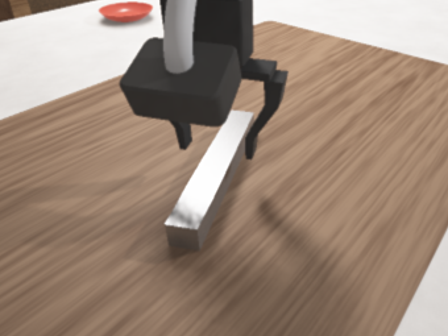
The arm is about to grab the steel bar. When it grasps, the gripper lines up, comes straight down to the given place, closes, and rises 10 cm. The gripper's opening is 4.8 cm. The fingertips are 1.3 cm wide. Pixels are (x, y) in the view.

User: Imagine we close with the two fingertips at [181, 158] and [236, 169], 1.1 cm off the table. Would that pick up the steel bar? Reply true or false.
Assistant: true
